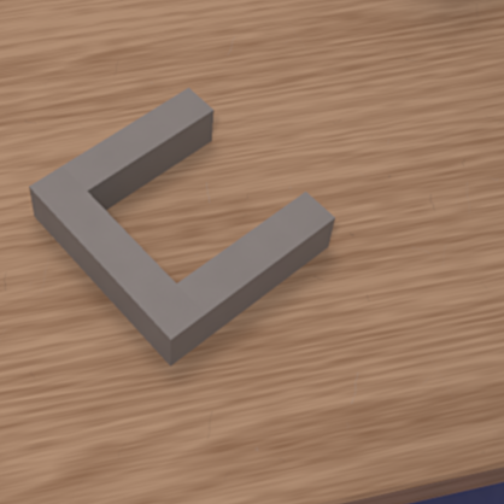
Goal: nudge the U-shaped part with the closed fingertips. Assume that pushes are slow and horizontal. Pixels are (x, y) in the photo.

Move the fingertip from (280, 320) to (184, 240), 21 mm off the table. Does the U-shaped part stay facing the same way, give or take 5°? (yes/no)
yes
